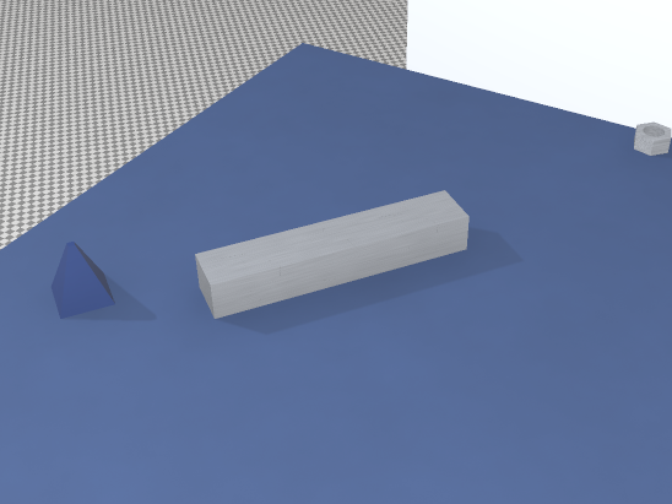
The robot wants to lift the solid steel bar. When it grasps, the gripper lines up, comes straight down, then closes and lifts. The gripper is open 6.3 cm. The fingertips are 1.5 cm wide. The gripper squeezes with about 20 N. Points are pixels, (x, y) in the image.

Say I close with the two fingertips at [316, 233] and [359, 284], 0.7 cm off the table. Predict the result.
It's held firmly, and lifts cleanly.
